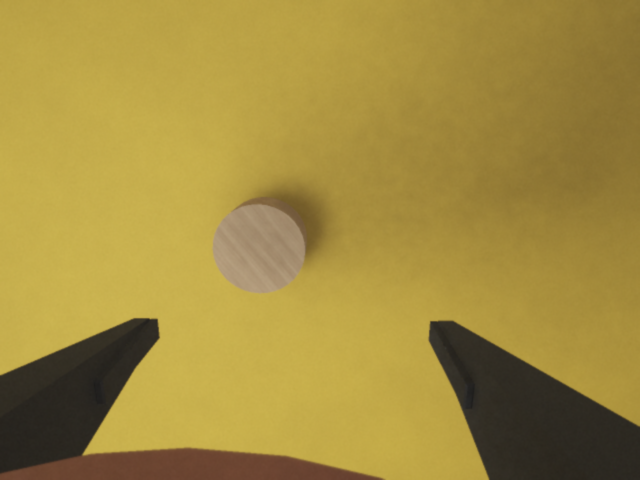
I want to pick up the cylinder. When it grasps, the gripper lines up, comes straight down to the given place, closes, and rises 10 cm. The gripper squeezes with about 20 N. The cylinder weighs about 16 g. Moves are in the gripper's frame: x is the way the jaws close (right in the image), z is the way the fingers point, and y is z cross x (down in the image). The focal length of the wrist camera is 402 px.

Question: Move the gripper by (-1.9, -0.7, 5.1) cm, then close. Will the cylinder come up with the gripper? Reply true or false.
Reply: true
